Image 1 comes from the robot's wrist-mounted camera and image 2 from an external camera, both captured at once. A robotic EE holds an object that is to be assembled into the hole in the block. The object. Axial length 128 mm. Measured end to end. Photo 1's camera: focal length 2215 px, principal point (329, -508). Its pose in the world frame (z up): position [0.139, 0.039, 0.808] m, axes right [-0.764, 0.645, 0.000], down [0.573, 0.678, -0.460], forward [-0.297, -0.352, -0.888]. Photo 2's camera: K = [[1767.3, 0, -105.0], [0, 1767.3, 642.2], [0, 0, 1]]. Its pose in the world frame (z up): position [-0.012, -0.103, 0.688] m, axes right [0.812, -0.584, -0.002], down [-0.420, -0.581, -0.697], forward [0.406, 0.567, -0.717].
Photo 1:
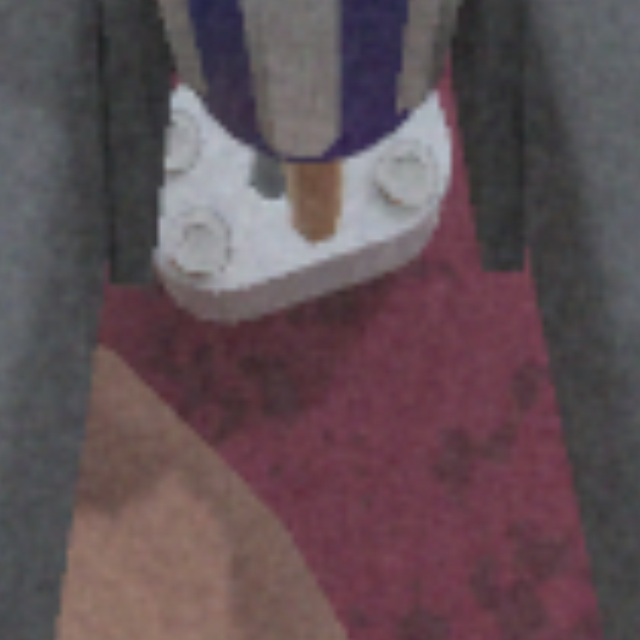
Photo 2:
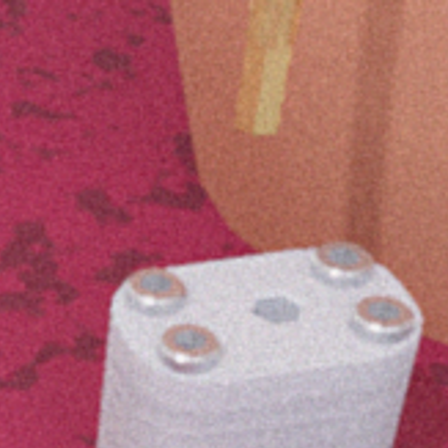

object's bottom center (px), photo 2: (256, 126)
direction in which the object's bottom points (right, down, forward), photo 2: [0.00, 0.70, 0.72]
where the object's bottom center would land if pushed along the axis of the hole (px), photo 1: (317, 246)
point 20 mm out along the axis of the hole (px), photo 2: (308, 142)
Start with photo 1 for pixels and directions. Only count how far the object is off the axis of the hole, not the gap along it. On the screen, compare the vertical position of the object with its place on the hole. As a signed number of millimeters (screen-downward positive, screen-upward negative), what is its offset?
+7 mm
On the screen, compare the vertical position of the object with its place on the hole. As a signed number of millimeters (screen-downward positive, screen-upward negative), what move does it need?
-7 mm
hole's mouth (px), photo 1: (274, 172)
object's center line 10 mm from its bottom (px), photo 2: (270, 37)
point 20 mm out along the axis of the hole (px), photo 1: (269, 133)
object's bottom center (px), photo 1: (316, 218)
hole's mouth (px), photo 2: (278, 306)
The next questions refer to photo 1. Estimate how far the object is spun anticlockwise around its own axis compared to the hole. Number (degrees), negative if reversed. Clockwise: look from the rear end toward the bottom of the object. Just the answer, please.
0
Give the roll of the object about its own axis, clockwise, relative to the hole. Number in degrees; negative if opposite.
0
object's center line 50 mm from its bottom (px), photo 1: (312, 106)
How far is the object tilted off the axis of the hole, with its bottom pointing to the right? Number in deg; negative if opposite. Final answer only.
0
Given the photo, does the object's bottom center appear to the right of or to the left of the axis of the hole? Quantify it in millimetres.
right, 4 mm
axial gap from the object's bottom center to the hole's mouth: 17 mm
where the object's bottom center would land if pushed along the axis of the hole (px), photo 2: (234, 266)
